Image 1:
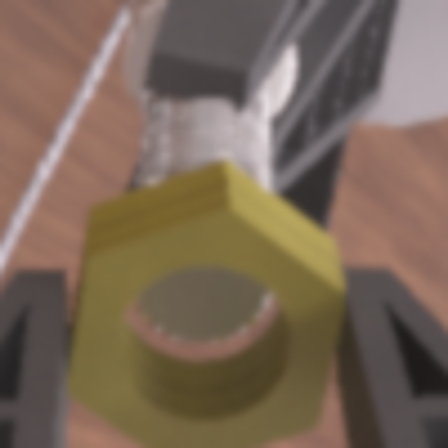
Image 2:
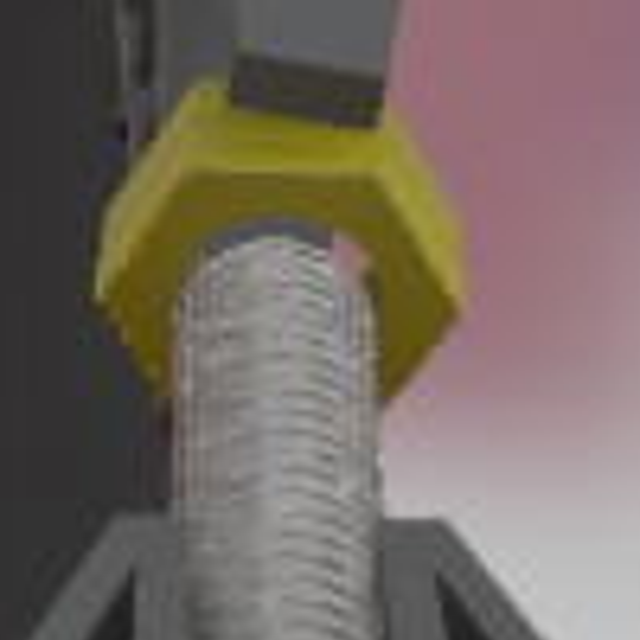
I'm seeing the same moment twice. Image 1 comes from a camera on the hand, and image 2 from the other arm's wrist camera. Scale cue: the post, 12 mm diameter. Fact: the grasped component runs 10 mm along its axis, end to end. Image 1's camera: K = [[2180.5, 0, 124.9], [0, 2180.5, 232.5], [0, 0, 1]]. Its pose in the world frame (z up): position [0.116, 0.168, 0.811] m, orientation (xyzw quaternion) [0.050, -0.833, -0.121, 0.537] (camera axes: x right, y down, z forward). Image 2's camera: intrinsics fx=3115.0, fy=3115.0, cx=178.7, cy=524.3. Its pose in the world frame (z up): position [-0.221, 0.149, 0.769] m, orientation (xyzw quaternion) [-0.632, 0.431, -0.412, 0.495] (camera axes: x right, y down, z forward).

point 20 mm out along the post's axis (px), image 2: (268, 161)

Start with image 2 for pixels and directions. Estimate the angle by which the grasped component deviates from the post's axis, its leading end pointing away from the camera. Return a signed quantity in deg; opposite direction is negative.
2

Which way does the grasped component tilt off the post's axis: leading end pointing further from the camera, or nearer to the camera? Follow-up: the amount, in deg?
further, 2 degrees
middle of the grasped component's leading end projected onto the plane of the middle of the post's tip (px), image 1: (201, 276)

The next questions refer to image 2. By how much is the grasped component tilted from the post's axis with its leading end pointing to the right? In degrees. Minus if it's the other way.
-3
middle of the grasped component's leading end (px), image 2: (278, 307)
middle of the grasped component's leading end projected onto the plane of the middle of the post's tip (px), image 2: (279, 322)
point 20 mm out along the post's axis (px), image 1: (196, 409)
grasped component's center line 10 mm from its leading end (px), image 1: (204, 343)
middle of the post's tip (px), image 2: (272, 321)
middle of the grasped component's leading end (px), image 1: (200, 286)
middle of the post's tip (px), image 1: (200, 281)

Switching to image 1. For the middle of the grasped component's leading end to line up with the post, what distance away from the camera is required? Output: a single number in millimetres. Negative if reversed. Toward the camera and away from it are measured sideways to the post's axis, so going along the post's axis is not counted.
0.4
